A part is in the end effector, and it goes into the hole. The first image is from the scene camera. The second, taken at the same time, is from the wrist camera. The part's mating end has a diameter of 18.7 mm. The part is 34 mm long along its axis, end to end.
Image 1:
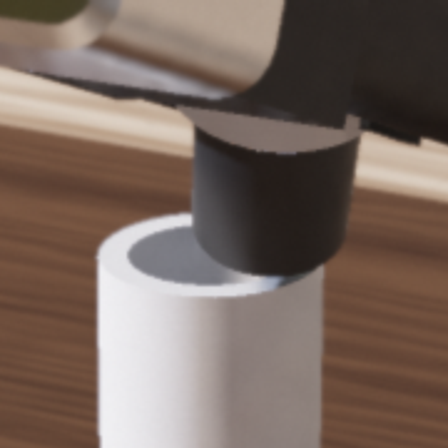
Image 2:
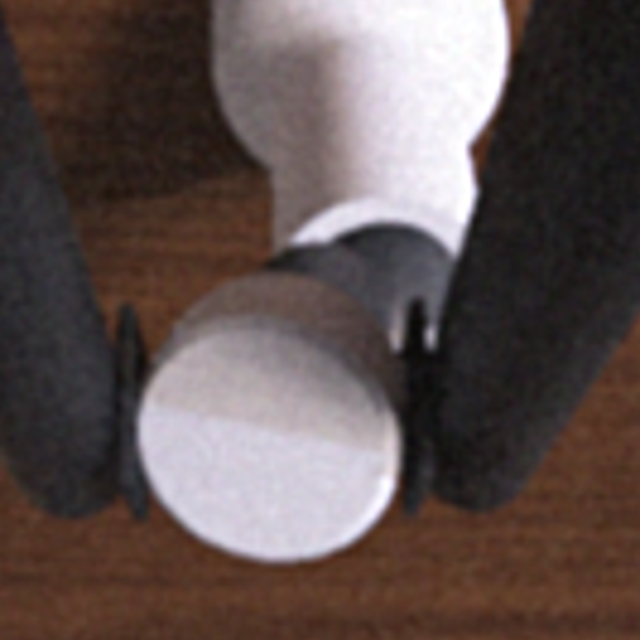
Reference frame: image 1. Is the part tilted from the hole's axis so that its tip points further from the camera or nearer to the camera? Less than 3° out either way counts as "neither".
further
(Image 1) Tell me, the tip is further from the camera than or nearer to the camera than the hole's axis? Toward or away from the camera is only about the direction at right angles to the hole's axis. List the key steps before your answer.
Image 1: tip at [269, 223], hole at [210, 254]
Image 2: tip at [320, 314], hole at [381, 287]
Let g be the gap along the axis, d the offset away from image 1's camera, and s the offset to the right in image 1
s ≈ 6.6 mm
In image 1 it looks 3.4 mm out along the axis: 0.93 g + 0.37 d = 3.4
In image 2 it looks 2.3 mm out along the axis: 0.64 g + 0.73 d + 0.23 s = 2.3
Solving: g = 5.0 mm, d = -3.3 mm
Answer: nearer
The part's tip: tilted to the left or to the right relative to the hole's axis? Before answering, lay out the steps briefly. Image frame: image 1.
Tip at [269, 223]
10 mm back along its center line: [274, 157]
If it were straight, that would be at [270, 139]
The difference has a component of 4.4 px to the right
At about 9.0 px/mm, that's 4.4 / 9.0 = 0.5 mm
Its rear end leans asin(0.5 / 10) = 3° that way, so its tip points to the left
Answer: left
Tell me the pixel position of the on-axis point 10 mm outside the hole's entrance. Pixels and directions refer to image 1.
[211, 171]
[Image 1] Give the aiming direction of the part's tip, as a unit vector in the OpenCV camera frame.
[0.02, 0.64, 0.77]
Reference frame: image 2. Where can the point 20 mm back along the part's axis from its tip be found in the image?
[289, 385]
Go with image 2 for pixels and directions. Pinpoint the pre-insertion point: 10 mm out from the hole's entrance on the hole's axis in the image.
[386, 344]
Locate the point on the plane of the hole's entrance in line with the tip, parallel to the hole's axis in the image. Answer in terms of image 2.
[319, 285]
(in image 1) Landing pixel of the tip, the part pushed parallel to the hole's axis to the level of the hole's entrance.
[269, 265]
